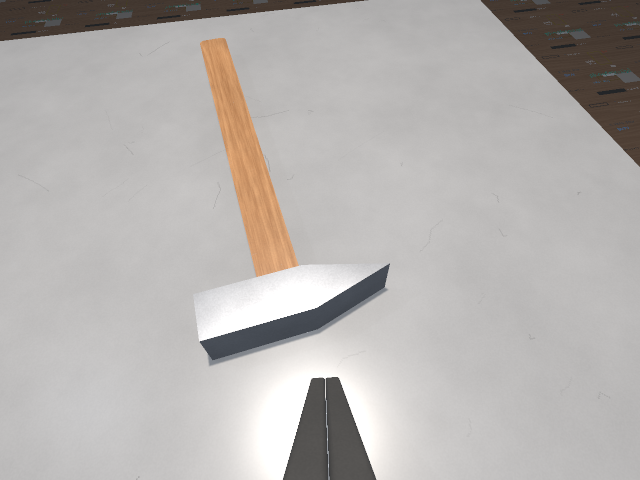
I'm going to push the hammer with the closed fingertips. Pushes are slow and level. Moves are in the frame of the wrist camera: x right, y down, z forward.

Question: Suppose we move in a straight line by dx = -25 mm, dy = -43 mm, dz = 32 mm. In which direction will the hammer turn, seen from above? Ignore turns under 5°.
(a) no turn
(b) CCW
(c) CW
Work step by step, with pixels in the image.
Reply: The push goes from (325, 386) to (272, 271).
In the image, it goes mostly up.
The center of mass is at (272, 273). Projected to the push's height, it's at (270, 267).
The push's line passes through the center of mass.
Pushing up, through the center of mass, slides it with almost no turn.
Answer: a
